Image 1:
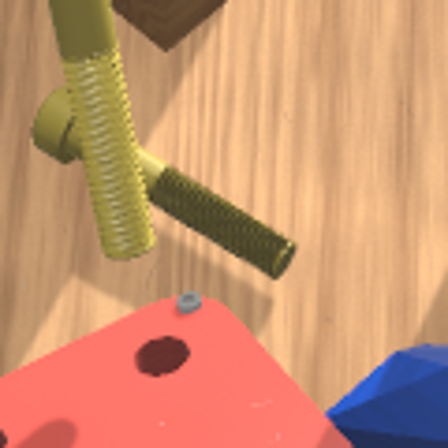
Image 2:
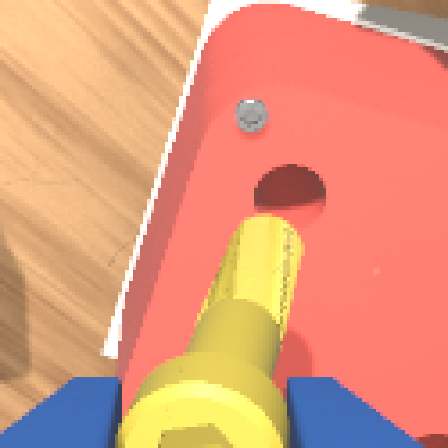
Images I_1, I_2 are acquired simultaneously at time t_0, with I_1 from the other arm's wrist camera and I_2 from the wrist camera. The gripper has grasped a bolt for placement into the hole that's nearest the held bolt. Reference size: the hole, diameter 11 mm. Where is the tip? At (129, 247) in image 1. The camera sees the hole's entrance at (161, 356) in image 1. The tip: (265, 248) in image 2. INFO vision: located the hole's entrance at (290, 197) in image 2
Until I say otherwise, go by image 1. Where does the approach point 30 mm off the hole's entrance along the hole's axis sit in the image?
(126, 224)
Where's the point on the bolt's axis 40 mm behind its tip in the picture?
(81, 16)
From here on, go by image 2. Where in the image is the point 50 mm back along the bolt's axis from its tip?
(221, 391)
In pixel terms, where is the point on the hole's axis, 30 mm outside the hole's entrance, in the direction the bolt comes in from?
(302, 291)
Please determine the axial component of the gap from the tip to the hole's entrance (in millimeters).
22 mm
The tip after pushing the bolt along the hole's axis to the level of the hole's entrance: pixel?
(260, 184)
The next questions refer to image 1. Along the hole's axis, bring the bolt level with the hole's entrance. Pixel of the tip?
(153, 340)
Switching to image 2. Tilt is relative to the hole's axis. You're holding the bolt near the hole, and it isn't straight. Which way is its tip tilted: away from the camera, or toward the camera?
away
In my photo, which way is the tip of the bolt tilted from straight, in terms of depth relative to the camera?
Away from the camera
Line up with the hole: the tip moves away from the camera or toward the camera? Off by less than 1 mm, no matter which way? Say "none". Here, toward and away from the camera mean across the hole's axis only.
away
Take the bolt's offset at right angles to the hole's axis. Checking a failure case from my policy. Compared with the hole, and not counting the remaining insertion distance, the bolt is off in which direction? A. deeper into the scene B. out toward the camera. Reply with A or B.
B
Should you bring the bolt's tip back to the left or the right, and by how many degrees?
The left, 6°
